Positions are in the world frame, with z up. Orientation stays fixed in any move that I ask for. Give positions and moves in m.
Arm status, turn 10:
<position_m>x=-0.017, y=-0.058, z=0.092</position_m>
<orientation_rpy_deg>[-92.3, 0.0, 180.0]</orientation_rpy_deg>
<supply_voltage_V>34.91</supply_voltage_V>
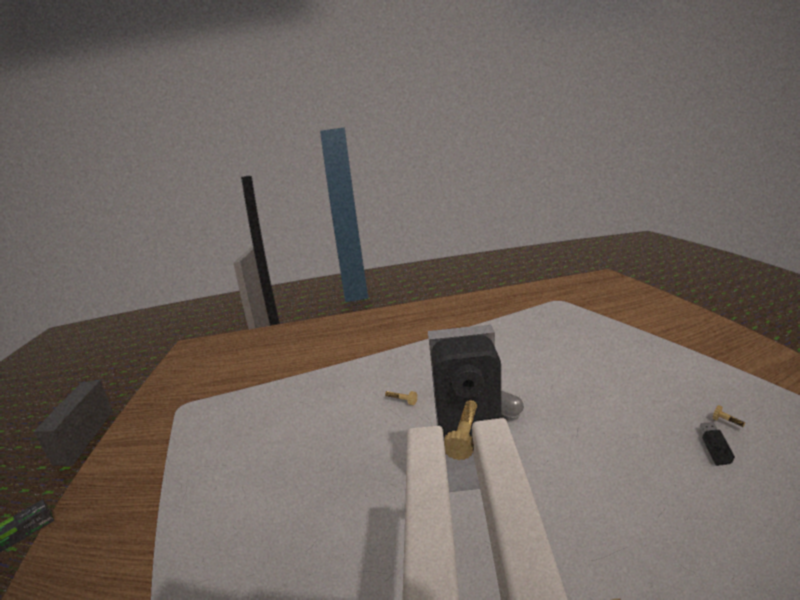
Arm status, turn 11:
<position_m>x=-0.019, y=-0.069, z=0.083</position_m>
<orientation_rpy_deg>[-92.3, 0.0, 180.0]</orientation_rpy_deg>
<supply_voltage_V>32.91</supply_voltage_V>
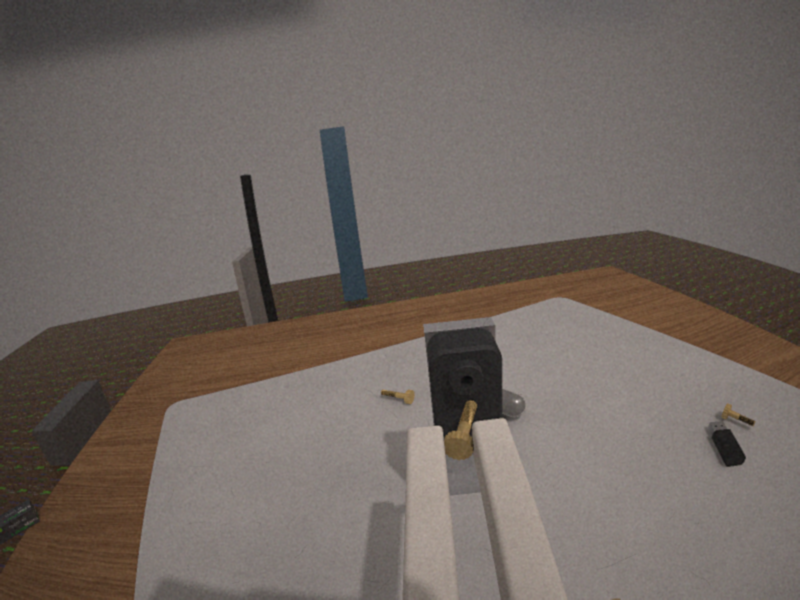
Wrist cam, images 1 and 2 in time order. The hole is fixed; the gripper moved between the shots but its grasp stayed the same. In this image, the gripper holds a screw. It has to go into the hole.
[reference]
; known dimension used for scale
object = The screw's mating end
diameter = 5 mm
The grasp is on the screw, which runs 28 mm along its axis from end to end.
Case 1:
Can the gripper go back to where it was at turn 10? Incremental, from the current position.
x=0.002, y=0.011, z=0.009
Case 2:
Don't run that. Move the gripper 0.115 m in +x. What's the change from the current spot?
x=0.115, y=0.000, z=0.000
